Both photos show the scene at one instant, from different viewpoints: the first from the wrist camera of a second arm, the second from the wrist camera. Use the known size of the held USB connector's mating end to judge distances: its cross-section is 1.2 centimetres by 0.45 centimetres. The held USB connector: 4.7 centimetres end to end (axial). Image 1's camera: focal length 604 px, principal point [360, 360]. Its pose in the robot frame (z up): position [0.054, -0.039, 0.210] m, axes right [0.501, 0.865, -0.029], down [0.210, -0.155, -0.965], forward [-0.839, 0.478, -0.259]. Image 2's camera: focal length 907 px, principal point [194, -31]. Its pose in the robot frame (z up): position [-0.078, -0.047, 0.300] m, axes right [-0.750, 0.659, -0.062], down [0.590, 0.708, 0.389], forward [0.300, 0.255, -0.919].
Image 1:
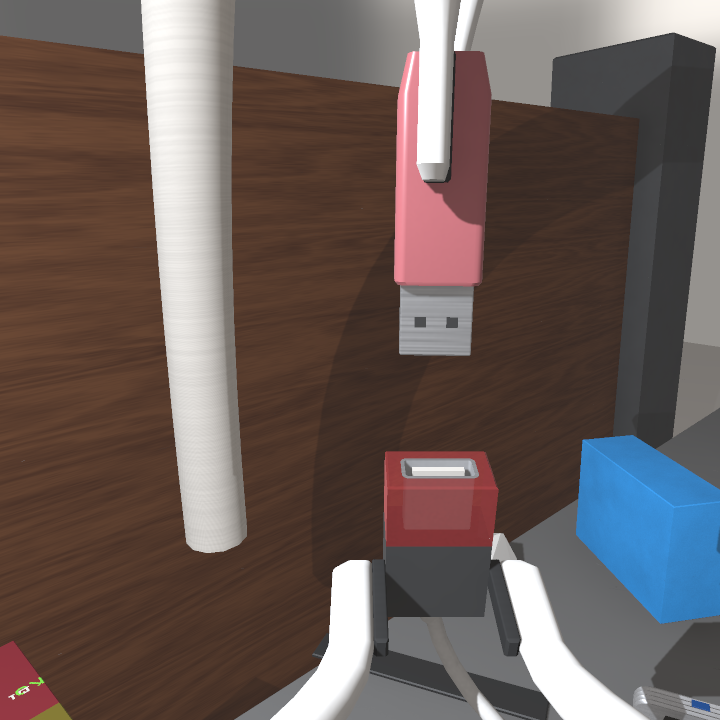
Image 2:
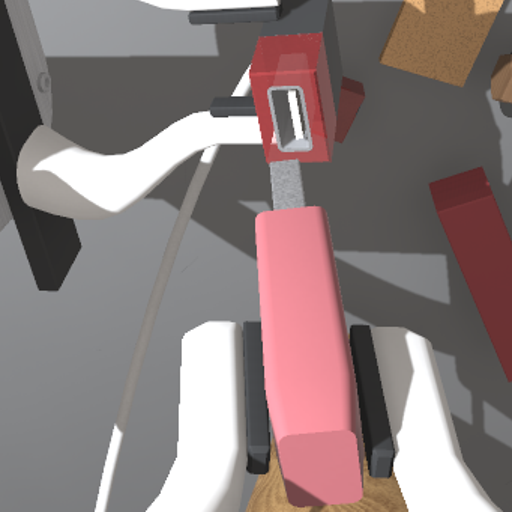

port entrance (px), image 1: [439, 468]
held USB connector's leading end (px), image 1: [433, 353]
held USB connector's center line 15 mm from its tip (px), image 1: [437, 265]
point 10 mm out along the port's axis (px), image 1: [442, 420]
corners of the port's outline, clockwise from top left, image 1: [404, 460], [470, 460], [475, 476], [405, 476]
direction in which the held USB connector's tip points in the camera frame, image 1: [-0.01, 0.97, 0.22]
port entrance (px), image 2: [290, 119]
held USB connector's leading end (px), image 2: [288, 191]
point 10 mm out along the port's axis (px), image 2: [283, 154]
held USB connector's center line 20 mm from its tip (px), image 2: [299, 286]
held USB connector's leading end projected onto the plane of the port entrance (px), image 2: [303, 110]
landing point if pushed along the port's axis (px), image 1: [428, 460]
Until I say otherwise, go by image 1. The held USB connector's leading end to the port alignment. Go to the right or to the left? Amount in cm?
right, 0.2 cm
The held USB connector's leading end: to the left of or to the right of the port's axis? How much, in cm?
left, 0.2 cm
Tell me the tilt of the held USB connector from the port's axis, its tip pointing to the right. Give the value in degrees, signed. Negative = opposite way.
1
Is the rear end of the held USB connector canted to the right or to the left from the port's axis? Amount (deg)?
left, 1°
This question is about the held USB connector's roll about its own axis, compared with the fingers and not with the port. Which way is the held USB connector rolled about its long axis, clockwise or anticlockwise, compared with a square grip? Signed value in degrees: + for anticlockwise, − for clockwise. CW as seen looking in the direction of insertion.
10
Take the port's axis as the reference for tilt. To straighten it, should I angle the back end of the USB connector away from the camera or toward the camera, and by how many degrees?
Toward the camera, 11 degrees
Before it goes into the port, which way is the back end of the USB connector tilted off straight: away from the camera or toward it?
The back end is tilted 11° away from the camera.
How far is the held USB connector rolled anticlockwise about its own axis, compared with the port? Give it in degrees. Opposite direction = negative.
-2
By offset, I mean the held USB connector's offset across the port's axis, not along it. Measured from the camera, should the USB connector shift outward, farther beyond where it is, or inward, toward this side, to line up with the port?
Inward
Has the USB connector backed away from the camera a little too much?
Yes
